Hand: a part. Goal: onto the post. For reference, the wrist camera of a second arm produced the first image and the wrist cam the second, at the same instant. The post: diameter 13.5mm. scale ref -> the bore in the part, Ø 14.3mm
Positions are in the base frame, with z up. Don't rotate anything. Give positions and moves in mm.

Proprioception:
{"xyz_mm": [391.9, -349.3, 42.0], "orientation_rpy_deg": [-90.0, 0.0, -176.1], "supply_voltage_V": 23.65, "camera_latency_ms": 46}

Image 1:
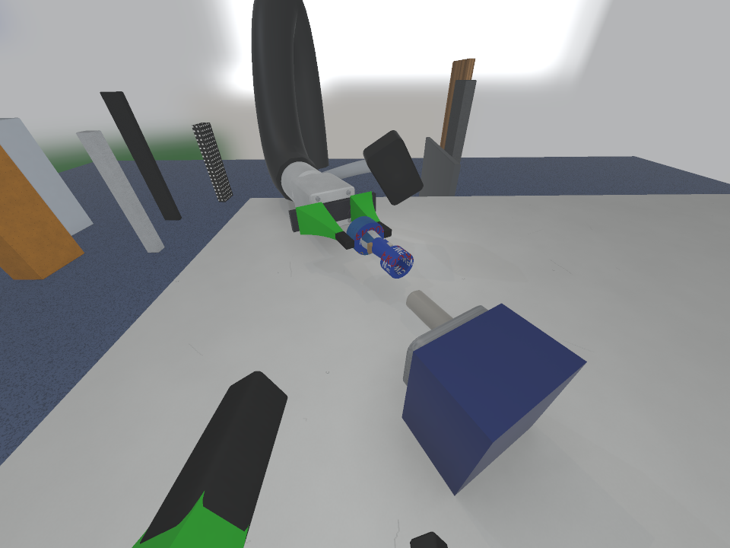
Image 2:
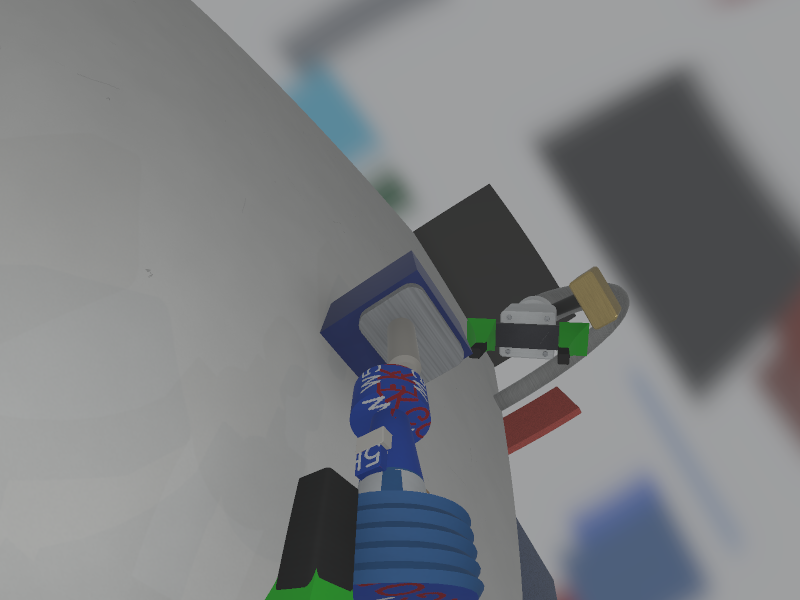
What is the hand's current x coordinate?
391.9 mm

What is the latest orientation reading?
[-90.0, 0.0, -176.1]

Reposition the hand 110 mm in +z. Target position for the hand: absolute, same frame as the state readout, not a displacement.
[391.9, -349.3, 152.0]
